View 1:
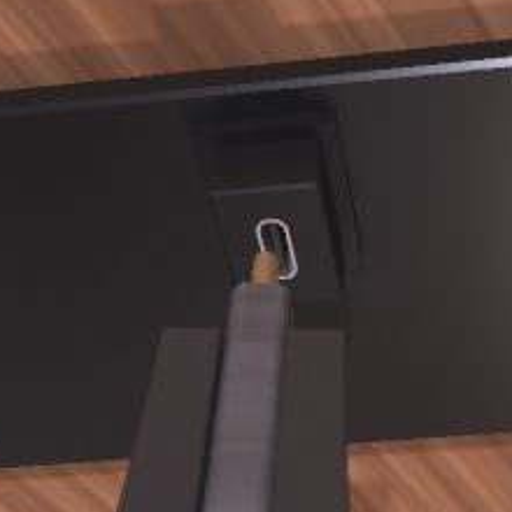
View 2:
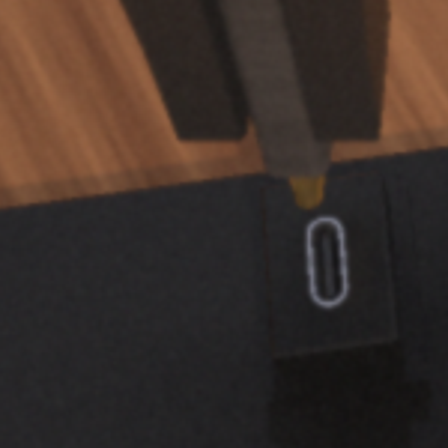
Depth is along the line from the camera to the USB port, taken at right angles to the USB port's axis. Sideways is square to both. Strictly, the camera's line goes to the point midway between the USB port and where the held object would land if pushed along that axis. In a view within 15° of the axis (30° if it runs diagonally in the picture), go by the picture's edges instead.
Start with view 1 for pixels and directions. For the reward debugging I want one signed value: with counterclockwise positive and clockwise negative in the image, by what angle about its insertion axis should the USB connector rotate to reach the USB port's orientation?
8°
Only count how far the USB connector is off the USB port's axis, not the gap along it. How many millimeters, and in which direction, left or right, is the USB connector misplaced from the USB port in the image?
0.7 mm, left
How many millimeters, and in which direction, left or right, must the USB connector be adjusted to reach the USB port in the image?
0.7 mm, right
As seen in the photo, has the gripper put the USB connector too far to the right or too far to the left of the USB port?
It has put it too far to the left.
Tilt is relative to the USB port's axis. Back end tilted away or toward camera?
toward
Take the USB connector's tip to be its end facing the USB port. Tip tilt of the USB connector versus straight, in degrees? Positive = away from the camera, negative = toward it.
+9°
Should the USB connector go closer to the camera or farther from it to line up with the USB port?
Farther
